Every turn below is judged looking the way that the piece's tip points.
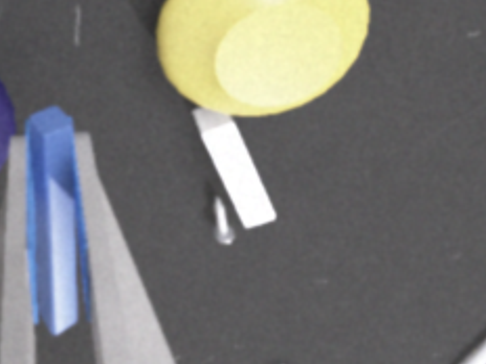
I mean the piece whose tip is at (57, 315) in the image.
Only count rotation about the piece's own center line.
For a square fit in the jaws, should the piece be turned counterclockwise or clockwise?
clockwise
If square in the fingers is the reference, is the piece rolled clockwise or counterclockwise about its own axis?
counterclockwise
